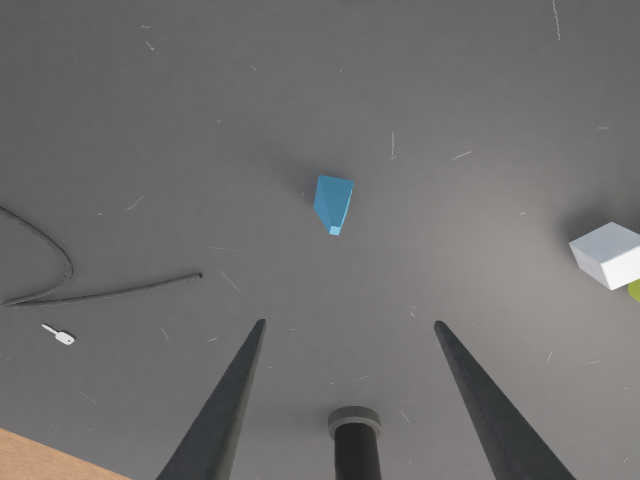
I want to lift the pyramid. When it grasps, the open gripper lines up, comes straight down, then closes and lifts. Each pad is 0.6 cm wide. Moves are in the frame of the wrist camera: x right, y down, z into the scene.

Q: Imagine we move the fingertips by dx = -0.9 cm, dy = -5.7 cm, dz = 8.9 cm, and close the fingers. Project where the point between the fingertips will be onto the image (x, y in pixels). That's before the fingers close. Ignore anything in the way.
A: [325, 219]

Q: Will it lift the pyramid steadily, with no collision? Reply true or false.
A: true

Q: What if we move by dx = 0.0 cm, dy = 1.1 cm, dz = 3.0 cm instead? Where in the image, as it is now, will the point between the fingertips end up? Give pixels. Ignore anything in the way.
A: [343, 325]

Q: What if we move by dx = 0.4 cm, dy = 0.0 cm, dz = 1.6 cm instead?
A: [354, 314]
